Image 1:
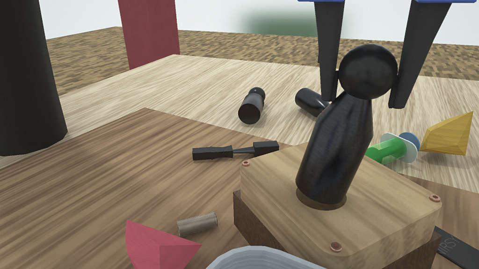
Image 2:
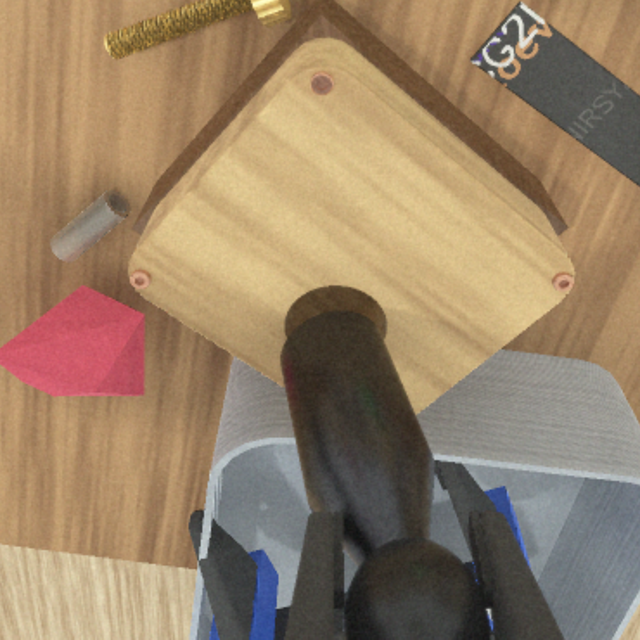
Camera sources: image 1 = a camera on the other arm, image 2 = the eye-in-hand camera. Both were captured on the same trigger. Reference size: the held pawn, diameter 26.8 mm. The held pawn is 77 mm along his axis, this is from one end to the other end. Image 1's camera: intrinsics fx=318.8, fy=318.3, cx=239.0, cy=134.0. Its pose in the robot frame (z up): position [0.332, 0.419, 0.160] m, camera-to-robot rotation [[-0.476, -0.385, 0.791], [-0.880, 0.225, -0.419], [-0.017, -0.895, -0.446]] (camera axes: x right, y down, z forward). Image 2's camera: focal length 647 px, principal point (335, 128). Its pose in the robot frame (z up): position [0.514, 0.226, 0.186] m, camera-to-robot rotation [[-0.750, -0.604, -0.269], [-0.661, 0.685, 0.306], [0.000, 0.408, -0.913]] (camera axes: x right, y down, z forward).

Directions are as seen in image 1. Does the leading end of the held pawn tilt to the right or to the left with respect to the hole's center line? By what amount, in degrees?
13 deg left

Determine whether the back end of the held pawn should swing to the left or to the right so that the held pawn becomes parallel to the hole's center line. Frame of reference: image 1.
left

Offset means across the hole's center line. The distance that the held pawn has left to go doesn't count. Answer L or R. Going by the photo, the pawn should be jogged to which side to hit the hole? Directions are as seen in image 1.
R

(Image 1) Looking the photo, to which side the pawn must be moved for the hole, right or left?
Right

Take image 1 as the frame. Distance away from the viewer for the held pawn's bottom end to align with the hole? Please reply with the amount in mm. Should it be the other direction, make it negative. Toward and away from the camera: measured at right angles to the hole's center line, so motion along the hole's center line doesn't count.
2.6

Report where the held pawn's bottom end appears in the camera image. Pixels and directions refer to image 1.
(319, 187)

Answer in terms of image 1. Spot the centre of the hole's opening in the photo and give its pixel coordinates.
(320, 194)

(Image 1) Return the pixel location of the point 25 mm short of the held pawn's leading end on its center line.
(335, 148)

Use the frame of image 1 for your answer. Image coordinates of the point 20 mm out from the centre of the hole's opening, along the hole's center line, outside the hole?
(324, 163)

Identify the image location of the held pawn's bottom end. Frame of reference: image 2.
(331, 352)

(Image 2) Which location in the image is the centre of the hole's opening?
(335, 327)

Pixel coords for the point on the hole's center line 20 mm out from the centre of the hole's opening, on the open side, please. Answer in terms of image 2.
(335, 386)

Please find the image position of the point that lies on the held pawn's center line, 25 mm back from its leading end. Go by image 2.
(356, 430)

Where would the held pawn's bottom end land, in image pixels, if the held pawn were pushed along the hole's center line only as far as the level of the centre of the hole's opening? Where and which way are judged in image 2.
(332, 335)

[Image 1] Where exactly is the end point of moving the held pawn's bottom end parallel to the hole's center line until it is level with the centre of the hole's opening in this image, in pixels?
(318, 196)

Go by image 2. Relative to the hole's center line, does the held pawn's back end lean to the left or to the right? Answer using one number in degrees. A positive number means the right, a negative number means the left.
13

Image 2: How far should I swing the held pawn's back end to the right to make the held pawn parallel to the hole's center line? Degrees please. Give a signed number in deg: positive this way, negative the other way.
-13
